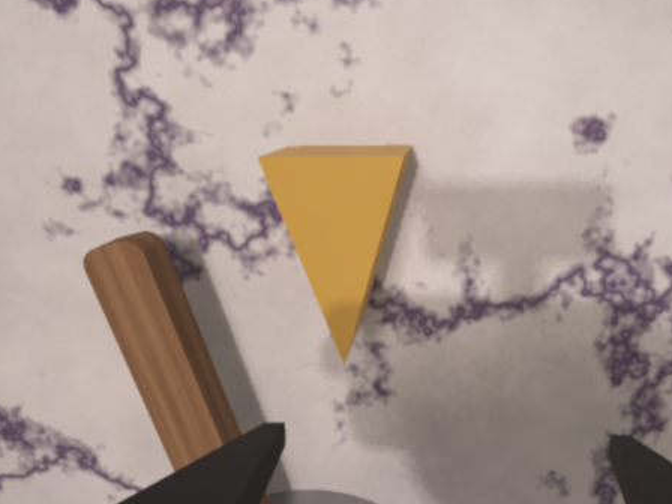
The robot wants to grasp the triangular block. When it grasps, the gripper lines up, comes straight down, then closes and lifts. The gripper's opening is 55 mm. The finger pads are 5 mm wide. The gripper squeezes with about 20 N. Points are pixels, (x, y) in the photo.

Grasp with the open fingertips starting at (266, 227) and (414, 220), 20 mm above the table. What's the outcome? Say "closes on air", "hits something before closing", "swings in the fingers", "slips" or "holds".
holds
